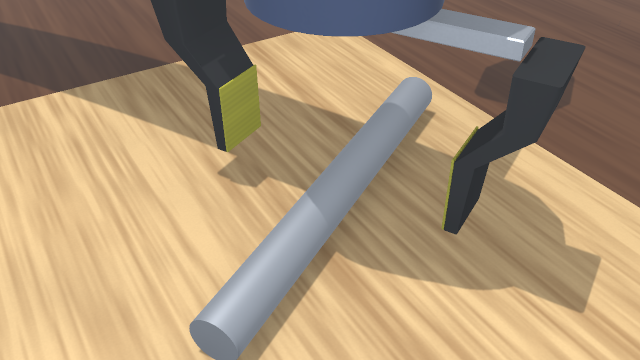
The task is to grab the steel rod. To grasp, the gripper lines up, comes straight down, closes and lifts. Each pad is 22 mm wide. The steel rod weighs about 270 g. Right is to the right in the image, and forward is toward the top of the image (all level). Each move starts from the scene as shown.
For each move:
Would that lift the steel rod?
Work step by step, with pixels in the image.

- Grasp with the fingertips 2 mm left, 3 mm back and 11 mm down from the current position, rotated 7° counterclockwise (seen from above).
Open fingertips: (234, 172) and (450, 230)
Their height above the table: 4 mm
Way in: clear.
The fingers overlap it by 12 mm from their tips.
Width at the pads: 17 mm
Once gripped, the pads press on it head-on.
Weight: about 270 g
Center of mass: (339, 186), 3 mm horizontally from the middle of where it's gripped
The pads can hold that.
Answer: Yes

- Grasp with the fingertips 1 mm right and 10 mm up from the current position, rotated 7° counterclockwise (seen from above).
Open fingertips: (238, 123) and (465, 177)
Their height above the table: 25 mm
Way in: clear.
Between the pads: nothing. They close 9 mm short of it.
Answer: No
